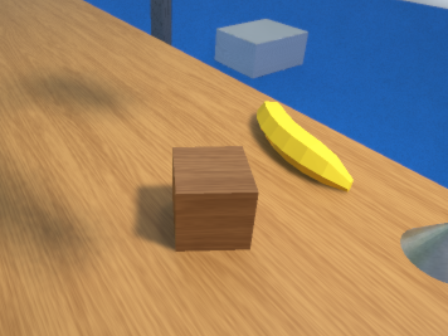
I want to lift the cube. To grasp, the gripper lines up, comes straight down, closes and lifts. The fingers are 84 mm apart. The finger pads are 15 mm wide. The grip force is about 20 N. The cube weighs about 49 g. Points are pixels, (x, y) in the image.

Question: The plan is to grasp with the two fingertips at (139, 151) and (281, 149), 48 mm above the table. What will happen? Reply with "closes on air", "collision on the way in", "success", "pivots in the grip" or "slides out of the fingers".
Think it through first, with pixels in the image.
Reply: Way in: clear.
Between the pads: nothing. They close 4 mm short of it.
Answer: closes on air
